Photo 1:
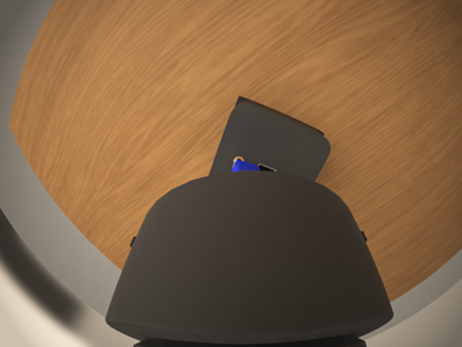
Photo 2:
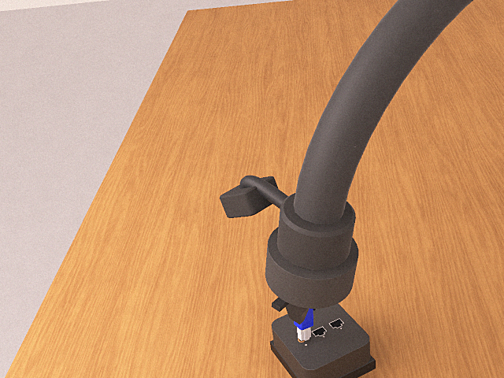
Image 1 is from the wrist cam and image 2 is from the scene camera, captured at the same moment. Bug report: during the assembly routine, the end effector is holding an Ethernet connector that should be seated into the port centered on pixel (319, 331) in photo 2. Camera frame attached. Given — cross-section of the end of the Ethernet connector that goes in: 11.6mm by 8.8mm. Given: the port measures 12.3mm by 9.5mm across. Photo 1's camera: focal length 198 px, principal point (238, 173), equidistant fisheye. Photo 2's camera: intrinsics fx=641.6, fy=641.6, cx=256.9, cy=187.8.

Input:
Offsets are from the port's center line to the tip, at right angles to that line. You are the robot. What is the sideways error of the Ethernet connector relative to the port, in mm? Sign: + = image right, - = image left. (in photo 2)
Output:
-15.2 mm

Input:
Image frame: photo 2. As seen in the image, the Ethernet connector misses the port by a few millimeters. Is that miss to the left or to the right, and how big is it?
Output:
To the left, 15.2 mm

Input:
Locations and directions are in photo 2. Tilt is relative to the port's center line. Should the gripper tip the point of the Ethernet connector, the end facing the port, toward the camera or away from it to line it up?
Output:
Away from it

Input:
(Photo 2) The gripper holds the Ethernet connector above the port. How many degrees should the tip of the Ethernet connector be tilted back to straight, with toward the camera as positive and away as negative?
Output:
-9°

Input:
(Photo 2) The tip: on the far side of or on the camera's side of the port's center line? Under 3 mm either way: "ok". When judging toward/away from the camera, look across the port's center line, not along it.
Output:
camera's side

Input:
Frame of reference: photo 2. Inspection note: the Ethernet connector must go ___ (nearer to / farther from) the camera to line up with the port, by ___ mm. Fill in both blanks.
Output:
Farther from, 9.0 mm

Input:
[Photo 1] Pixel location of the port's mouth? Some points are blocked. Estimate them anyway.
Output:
(265, 171)

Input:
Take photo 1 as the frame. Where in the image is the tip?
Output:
(241, 165)

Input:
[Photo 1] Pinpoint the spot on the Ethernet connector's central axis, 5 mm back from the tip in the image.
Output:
(242, 167)

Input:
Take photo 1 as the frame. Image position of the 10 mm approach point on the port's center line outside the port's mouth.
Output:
(266, 177)

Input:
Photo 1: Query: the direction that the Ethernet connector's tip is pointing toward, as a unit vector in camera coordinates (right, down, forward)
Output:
[-0.07, -0.35, 0.94]

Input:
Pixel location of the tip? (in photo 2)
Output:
(304, 337)

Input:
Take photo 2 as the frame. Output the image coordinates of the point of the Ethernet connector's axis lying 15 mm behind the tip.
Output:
(303, 324)

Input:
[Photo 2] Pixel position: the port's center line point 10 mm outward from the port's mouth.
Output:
(318, 324)

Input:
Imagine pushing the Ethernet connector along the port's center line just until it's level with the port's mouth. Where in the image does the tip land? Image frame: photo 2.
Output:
(304, 339)

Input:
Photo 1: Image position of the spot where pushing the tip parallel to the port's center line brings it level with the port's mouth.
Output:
(242, 164)

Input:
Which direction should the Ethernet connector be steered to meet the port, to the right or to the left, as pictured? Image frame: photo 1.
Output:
It should be steered to the right.
